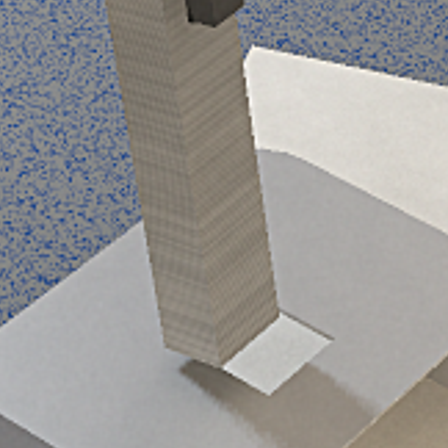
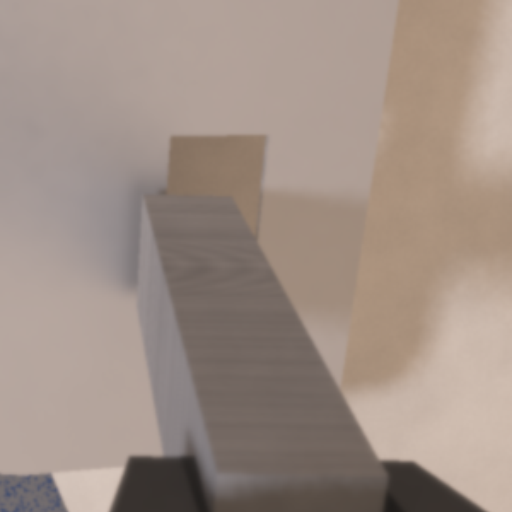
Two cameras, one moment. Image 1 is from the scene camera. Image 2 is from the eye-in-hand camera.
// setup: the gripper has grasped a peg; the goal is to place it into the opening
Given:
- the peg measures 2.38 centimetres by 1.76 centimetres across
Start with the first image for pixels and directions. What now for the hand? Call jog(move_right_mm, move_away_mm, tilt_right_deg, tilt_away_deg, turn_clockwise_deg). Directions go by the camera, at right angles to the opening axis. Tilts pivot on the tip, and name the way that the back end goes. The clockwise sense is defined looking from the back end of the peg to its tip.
jog(11.6, 2.5, 10, -6, 0)
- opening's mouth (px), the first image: (268, 347)
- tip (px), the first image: (222, 332)
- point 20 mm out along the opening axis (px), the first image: (273, 287)
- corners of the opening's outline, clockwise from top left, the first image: (201, 356), (268, 301), (334, 338), (268, 395)
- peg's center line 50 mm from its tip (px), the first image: (195, 161)
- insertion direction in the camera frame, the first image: [-0.05, 0.78, 0.63]
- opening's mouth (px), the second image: (214, 201)
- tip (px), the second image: (183, 252)
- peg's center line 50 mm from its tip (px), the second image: (217, 353)
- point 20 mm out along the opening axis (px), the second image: (250, 229)
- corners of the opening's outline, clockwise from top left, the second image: (170, 135), (269, 134), (255, 262), (161, 266)
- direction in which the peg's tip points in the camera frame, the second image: [-0.01, -0.42, 0.91]
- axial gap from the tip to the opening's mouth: 6.2 mm
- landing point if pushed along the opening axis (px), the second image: (173, 243)
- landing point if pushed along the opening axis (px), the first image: (221, 351)

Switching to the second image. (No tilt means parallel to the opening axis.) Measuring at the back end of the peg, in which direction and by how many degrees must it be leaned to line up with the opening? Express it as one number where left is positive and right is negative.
-12°
